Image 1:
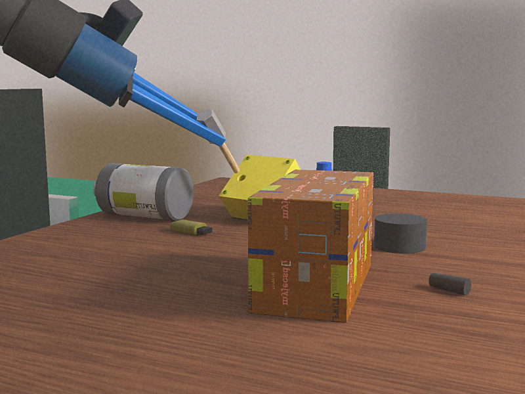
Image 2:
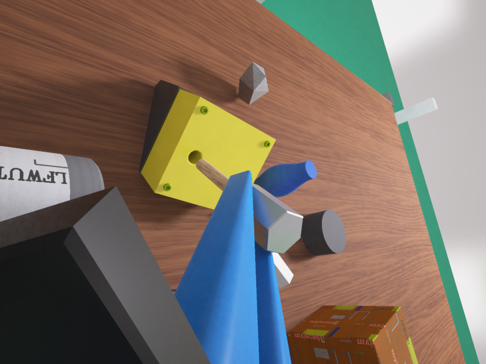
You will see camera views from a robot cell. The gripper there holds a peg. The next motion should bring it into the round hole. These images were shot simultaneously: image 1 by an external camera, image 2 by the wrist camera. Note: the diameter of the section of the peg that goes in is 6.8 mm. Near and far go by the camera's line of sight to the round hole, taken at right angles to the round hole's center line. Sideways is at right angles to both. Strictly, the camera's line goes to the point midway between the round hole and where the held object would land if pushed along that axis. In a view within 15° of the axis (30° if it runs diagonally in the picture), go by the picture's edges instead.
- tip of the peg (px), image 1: [236, 170]
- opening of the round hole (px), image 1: [241, 177]
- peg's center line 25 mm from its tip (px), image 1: [226, 153]
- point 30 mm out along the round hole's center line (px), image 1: [229, 157]
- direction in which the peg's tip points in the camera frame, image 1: [0.38, 0.67, 0.64]
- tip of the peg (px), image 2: [201, 164]
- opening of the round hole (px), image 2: [195, 157]
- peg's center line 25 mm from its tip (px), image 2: [221, 180]
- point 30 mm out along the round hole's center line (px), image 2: [217, 175]
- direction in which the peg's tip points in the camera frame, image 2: [-0.52, -0.37, 0.77]
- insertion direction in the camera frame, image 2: [-0.52, -0.37, 0.77]
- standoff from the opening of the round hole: 0.0109 m
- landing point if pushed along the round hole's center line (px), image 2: [194, 158]
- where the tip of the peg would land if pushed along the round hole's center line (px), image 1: [241, 178]
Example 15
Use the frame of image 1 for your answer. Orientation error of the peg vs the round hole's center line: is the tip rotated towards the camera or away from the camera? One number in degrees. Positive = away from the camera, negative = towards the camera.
0
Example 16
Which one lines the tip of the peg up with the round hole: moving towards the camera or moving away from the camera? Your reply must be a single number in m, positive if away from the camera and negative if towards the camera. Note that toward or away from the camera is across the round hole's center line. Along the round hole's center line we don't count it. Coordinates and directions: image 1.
+0.0003
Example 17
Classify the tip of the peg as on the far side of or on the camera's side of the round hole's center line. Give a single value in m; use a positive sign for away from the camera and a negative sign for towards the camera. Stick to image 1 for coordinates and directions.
-0.0003
